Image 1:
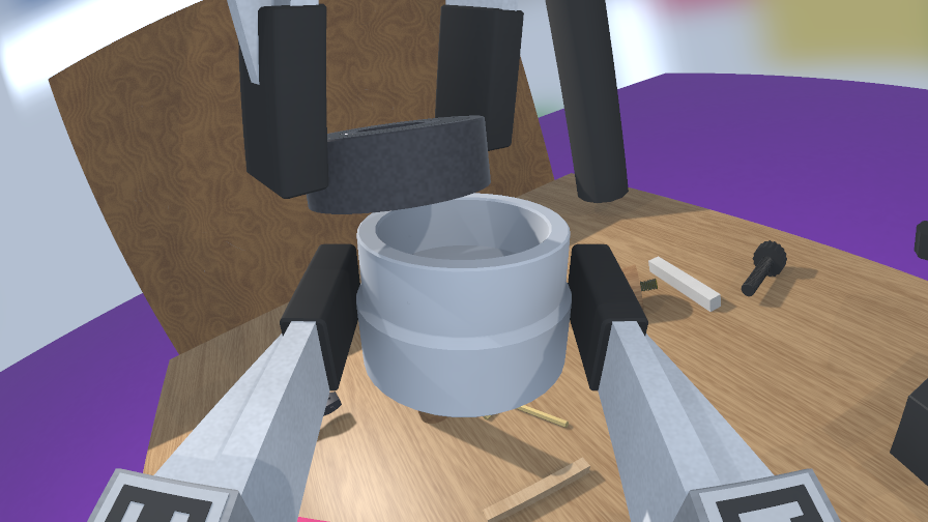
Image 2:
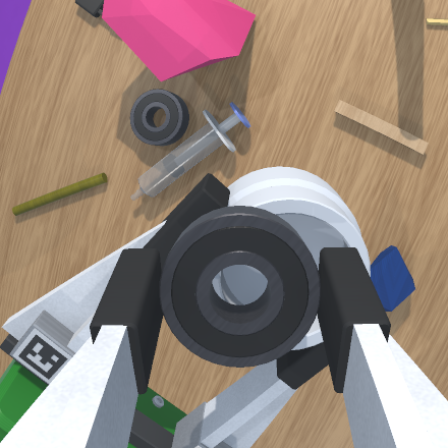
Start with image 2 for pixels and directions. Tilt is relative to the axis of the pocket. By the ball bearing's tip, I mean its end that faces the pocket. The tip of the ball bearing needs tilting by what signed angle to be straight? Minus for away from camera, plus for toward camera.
+8.0°

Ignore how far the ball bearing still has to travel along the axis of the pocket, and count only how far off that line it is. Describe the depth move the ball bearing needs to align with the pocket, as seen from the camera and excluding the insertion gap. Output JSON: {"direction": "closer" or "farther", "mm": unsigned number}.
{"direction": "farther", "mm": 6}

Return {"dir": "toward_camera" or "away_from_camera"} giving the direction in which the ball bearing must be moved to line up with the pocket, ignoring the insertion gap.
{"dir": "away_from_camera"}

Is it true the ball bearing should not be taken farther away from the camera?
No

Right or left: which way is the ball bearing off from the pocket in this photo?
It's off to the left.

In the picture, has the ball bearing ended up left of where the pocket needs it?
Yes
